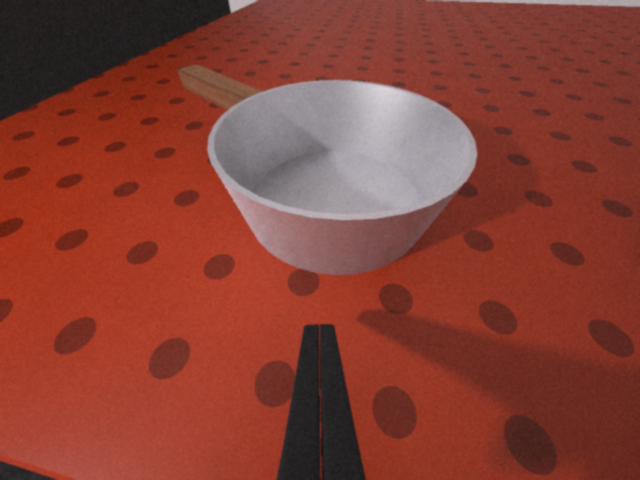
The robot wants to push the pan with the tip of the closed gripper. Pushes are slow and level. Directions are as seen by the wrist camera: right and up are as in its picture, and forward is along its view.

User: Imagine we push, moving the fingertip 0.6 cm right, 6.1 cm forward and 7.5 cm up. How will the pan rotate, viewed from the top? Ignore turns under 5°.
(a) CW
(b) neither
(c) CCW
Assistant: b

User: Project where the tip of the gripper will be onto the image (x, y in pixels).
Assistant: [327, 190]

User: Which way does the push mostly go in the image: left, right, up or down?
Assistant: up

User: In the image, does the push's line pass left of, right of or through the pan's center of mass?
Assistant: Through it

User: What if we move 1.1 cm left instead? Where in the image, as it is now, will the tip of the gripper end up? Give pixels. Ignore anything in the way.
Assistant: [295, 328]
